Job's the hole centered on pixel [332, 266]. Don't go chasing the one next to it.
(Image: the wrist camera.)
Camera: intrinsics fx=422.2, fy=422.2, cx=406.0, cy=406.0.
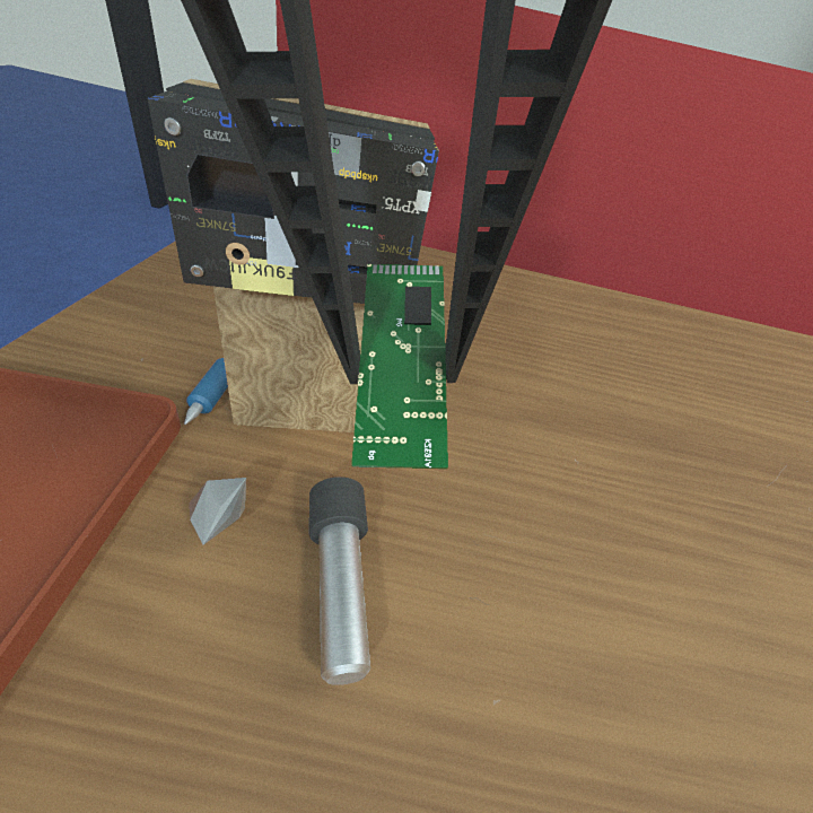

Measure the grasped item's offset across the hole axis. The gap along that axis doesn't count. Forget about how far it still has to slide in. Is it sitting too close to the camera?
Yes
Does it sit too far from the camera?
No.
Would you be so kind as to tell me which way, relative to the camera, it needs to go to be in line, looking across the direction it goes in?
Away from the camera
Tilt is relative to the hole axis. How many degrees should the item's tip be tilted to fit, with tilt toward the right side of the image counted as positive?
-3.6°
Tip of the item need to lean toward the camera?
No
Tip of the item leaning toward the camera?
Yes
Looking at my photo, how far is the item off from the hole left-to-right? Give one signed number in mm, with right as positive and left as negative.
+24.4 mm
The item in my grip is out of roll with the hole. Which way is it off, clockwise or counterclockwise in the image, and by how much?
Counterclockwise, by 9.7°.
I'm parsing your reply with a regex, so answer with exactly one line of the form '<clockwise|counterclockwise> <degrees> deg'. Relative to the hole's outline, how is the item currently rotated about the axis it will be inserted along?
counterclockwise 9.7 deg
